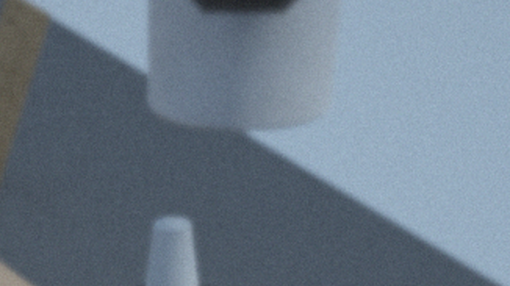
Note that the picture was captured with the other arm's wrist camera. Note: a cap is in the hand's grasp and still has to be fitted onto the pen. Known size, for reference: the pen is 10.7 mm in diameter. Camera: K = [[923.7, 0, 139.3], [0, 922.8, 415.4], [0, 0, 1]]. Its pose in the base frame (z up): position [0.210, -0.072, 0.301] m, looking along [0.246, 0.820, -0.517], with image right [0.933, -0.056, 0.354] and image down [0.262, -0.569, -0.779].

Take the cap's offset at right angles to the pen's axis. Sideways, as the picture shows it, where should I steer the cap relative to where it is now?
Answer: Further left
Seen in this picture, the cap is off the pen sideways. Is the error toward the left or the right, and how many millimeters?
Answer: Toward the right, 5.2 mm
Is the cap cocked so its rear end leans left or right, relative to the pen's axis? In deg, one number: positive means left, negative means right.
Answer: -0.1
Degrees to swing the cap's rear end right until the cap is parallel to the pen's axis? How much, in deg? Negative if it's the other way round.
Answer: -0.1
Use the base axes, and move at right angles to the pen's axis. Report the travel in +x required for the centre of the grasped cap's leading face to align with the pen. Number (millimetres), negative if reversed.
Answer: -4.4
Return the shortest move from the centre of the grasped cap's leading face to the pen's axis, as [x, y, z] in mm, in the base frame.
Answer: [-4.4, 4.2, -1.8]
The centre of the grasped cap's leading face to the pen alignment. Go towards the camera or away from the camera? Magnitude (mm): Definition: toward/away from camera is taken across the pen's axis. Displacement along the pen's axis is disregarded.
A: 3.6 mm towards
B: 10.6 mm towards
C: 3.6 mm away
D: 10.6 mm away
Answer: C
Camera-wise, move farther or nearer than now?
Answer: Farther
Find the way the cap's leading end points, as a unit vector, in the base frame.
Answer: [0.36, -0.02, -0.93]
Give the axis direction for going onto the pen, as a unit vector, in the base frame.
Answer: [0.37, -0.03, -0.93]
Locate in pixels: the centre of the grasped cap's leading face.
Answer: x=238, y=105
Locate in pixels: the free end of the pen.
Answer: x=172, y=223
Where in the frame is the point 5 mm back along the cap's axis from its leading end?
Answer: x=241, y=37
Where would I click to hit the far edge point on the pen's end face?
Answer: x=172, y=216
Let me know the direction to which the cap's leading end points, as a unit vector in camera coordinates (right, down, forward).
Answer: [0.01, 0.83, 0.55]
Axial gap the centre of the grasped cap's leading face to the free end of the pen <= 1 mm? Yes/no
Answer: No
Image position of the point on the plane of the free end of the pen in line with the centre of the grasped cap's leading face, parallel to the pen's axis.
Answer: x=232, y=240
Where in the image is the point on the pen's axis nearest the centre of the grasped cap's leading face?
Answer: x=173, y=93
